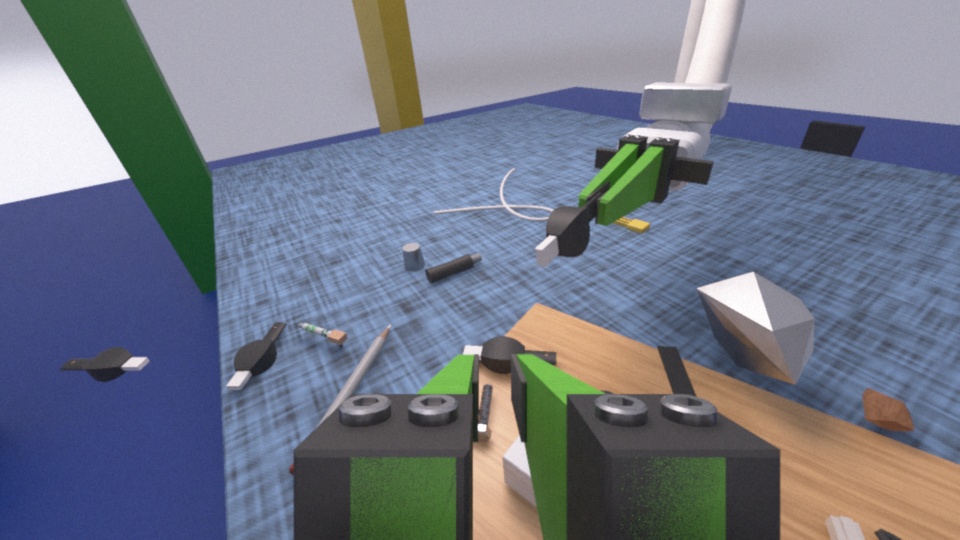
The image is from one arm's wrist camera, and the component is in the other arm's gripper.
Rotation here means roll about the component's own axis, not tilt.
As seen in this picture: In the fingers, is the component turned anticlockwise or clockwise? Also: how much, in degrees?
Anticlockwise, 8 deg
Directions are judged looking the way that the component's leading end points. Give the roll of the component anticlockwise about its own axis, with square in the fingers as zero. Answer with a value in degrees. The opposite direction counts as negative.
-8
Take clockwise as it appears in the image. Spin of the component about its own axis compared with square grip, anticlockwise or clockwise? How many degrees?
Anticlockwise, 8 deg
